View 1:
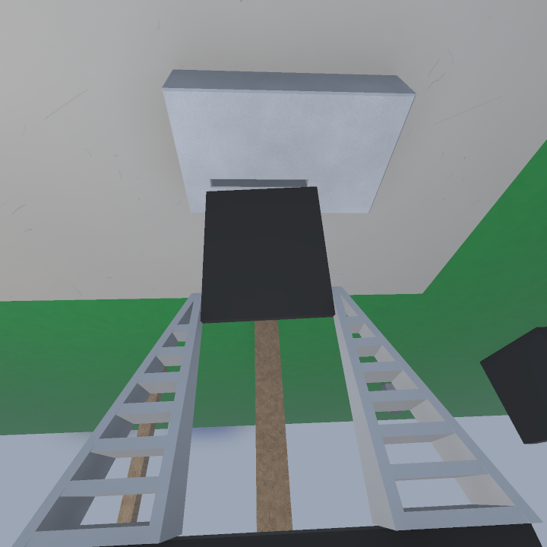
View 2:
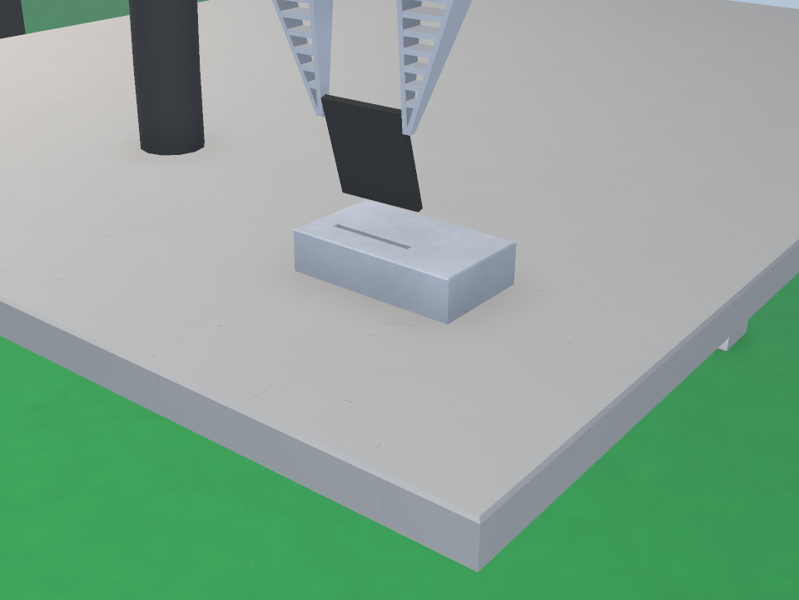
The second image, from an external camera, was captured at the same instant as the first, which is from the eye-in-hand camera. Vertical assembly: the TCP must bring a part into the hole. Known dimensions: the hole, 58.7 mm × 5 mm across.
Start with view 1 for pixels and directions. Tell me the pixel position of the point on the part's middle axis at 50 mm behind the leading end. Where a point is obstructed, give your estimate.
(266, 278)

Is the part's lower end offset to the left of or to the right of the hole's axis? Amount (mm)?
Right, 0.8 mm

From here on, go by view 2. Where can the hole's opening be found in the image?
(372, 235)

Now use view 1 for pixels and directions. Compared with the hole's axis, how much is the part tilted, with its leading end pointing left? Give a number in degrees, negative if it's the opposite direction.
0

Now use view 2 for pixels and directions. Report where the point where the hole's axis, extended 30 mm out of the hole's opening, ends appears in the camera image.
(372, 190)

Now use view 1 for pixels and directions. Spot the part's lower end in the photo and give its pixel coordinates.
(261, 191)

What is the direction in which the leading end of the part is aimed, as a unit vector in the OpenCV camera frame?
[-0.05, -0.92, 0.38]

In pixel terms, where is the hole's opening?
(260, 183)

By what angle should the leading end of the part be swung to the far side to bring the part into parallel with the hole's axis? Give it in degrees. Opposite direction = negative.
17

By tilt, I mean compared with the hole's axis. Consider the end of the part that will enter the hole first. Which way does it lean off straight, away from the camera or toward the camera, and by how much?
Toward the camera, 17°

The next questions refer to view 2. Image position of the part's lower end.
(381, 200)

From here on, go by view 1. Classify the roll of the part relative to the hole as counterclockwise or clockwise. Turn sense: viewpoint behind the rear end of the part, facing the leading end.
Counterclockwise

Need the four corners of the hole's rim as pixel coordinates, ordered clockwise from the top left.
(210, 179), (308, 180), (307, 187), (212, 187)

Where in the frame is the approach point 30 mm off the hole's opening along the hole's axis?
(261, 215)

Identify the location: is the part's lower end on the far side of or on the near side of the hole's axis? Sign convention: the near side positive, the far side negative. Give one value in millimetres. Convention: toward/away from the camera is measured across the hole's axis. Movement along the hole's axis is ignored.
8.8

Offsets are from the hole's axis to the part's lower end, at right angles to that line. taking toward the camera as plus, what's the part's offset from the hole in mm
+8.8 mm

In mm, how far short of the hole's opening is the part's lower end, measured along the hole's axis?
21.1 mm

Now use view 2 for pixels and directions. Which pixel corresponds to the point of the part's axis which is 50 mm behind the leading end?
(367, 131)

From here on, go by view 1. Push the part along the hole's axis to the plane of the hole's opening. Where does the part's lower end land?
(260, 170)

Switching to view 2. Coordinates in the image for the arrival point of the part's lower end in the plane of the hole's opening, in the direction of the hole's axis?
(381, 231)

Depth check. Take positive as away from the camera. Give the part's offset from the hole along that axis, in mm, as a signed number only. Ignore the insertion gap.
+6.7

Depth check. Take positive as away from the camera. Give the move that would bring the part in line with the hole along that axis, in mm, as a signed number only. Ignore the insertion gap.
-6.7

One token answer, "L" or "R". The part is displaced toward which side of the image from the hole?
R
